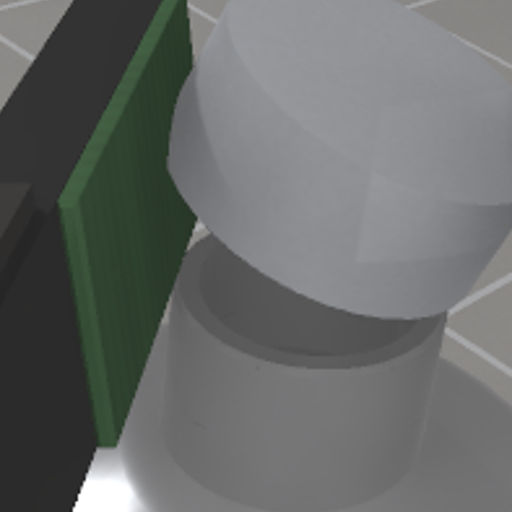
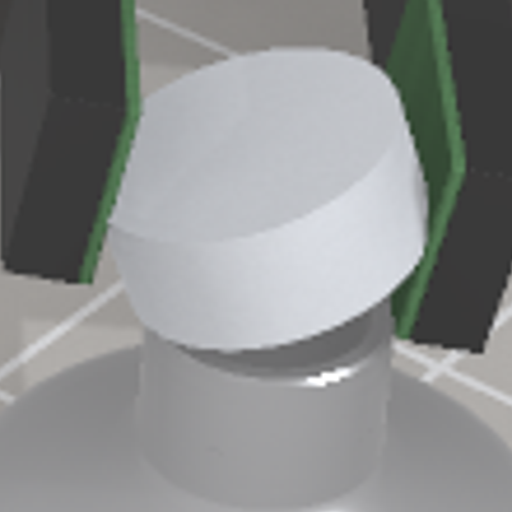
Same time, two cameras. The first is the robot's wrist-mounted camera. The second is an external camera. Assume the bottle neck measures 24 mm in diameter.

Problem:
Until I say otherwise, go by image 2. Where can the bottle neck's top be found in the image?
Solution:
[270, 307]
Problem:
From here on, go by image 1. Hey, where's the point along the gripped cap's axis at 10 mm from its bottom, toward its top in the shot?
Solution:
[379, 108]
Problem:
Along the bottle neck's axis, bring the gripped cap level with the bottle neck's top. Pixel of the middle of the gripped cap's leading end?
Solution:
[314, 271]
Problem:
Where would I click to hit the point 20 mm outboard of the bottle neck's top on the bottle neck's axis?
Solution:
[343, 85]
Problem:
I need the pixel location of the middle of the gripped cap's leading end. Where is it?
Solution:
[325, 196]
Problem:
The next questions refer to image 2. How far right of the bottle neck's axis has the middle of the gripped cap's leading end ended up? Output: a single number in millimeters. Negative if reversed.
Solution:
0
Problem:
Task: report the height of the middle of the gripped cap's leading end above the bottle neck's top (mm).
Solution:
8
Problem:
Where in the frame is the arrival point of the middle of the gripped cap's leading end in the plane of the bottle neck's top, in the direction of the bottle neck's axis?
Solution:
[274, 320]
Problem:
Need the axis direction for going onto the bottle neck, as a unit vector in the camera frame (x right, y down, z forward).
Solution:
[-0.04, 0.82, 0.58]
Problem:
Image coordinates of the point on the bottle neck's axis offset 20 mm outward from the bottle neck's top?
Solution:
[286, 133]
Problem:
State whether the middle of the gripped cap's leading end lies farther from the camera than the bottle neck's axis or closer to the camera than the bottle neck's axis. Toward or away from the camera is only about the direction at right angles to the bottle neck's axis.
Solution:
Closer
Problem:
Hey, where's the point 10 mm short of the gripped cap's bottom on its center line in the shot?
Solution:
[252, 167]
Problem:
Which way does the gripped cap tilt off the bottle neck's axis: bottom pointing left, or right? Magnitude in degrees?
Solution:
19° right
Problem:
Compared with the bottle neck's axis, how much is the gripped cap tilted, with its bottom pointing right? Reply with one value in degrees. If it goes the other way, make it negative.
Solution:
19
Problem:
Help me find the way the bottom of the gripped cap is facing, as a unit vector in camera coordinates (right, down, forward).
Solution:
[0.30, 0.78, 0.54]
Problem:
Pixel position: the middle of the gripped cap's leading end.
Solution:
[280, 252]
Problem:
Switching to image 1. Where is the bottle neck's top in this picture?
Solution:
[313, 285]
